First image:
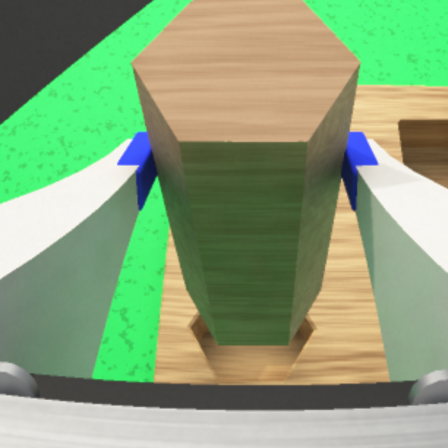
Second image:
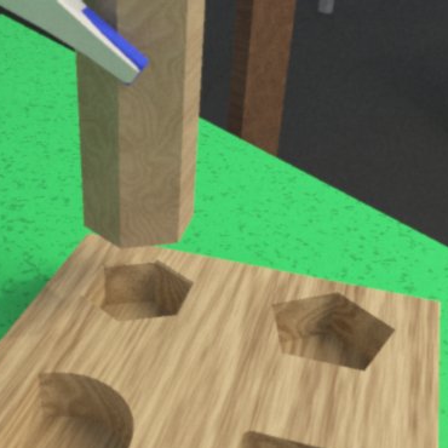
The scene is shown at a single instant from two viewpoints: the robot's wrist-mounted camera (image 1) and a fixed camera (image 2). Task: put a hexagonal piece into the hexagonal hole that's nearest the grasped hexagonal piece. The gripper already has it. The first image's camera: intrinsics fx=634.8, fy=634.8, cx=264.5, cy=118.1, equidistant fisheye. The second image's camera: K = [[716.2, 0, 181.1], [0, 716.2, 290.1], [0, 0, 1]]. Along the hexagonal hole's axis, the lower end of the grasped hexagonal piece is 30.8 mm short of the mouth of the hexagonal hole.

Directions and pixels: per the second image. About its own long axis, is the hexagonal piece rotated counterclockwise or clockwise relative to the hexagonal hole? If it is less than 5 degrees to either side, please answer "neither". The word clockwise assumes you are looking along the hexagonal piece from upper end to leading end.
neither
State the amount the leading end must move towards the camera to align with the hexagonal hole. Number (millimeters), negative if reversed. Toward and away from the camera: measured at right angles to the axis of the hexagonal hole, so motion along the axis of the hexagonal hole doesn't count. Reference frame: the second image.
-1.2
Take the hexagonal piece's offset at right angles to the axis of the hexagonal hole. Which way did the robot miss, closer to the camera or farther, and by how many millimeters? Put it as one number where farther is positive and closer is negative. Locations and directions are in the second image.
-1.2 mm
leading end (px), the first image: (253, 290)
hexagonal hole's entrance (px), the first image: (251, 328)
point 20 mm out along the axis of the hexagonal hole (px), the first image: (250, 306)
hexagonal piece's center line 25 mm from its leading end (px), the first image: (252, 252)
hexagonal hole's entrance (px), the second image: (138, 288)
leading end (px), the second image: (139, 220)
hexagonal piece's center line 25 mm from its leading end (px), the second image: (139, 157)
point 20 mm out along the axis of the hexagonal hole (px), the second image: (138, 244)
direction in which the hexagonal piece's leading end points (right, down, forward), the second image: [-0.04, 0.81, 0.58]
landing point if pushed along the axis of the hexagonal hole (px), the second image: (139, 290)
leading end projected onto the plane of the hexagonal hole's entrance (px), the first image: (254, 326)
